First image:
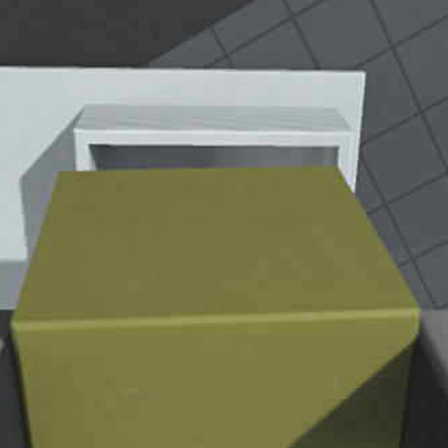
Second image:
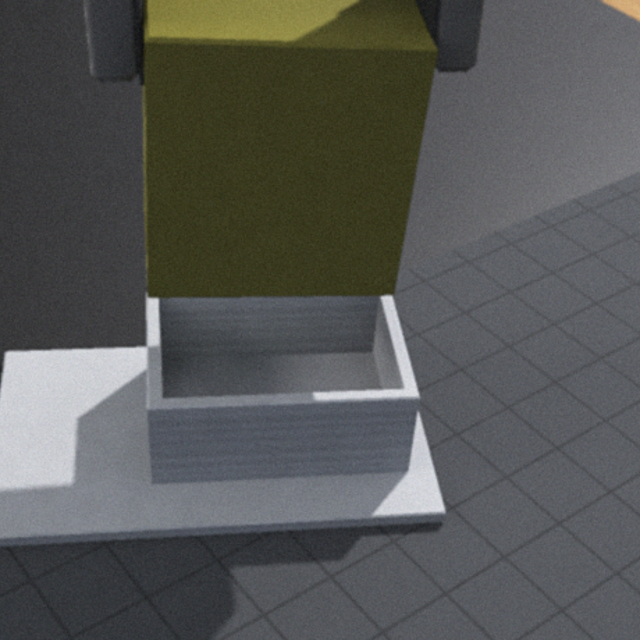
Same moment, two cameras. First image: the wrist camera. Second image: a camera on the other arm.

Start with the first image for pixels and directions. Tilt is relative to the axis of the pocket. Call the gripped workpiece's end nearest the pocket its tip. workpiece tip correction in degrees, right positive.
2
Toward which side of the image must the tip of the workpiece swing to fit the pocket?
Right
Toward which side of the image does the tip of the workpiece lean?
Left
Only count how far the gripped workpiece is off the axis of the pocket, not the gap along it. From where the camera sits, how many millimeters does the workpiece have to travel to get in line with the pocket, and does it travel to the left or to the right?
3 mm, to the right
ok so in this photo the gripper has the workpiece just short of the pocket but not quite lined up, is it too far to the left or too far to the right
too far to the left
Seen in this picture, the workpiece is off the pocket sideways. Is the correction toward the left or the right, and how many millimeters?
Toward the right, 3 mm
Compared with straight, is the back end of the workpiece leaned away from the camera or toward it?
Away from the camera
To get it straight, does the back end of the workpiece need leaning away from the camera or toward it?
Toward the camera
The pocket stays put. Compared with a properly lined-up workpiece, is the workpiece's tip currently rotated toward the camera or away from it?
The tip is rotated 2° toward the camera.
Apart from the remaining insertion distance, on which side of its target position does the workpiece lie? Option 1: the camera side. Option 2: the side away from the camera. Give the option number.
1
